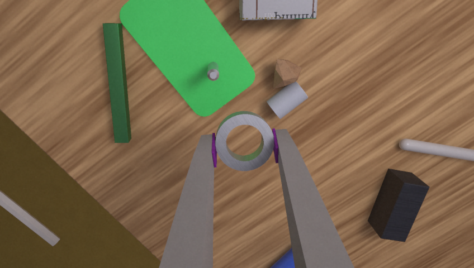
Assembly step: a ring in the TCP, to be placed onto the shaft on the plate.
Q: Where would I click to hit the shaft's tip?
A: [213, 75]
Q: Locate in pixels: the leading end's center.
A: [243, 138]
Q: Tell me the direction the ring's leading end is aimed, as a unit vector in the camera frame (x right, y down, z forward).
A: [-0.03, -0.23, 0.97]
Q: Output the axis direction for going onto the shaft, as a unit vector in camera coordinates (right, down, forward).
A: [-0.05, -0.34, 0.94]
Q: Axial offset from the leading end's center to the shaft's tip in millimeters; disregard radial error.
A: Unclear from nearly end-on: about 46 to 71 mm. A look from the side would settle it.
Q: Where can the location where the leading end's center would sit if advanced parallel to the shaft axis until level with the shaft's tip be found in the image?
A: [235, 107]
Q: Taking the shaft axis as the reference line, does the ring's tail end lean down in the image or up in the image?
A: up
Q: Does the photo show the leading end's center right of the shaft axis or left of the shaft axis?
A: right
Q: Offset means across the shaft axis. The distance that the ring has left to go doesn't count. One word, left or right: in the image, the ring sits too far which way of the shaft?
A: right
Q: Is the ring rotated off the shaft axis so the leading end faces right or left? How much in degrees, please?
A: 1° right
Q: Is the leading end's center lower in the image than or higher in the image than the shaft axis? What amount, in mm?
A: 23 mm lower
